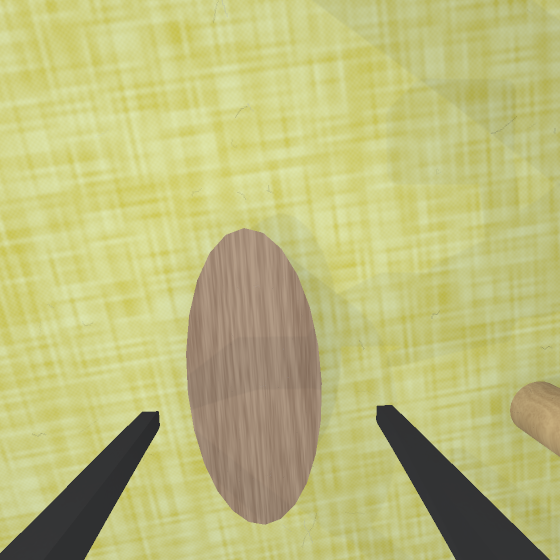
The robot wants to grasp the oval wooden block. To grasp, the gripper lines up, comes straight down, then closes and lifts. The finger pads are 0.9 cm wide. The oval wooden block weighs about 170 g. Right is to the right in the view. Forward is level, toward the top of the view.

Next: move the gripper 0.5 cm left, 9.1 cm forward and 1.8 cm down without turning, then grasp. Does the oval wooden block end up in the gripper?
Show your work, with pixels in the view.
Open fingertips: (153, 231) and (359, 232)
Their height above the table: 2.2 cm
Way in: clear.
The fingers overlap it by 1.3 cm from their tips.
They meet a corner or a slope.
That's too steep for friction to hold.
Answer: No

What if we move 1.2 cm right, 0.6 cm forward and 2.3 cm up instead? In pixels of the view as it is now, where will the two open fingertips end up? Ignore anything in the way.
(163, 444) and (431, 436)

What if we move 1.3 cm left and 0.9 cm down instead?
(142, 407) and (345, 402)

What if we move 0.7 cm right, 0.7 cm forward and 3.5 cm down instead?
(194, 369) and (363, 366)

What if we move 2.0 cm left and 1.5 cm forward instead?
(114, 389) and (337, 384)

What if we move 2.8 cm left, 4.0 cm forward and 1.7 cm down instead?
(116, 328) and (317, 325)

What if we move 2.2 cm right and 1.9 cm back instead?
(206, 451) and (415, 444)

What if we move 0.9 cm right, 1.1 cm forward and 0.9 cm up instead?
(169, 409) and (404, 403)
